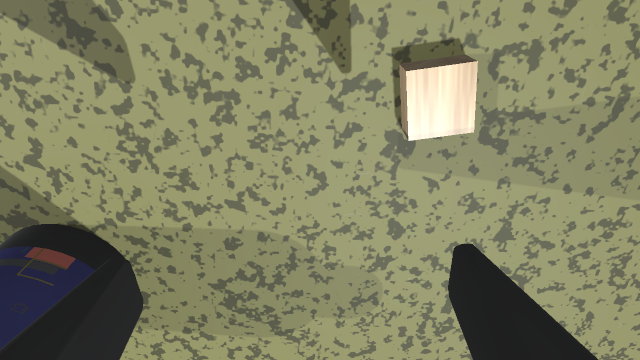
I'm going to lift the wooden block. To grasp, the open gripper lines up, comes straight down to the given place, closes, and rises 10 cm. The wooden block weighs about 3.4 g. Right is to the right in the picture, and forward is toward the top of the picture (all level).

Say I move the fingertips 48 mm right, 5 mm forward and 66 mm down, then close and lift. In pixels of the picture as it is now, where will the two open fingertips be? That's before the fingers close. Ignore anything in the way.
(345, 139) and (532, 131)

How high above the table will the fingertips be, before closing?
3 mm

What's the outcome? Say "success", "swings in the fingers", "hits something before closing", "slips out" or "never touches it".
success

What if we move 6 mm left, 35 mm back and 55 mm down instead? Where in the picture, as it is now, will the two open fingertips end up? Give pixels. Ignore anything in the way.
(200, 248) and (374, 241)

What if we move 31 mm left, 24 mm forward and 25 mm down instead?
(25, 134) and (302, 122)
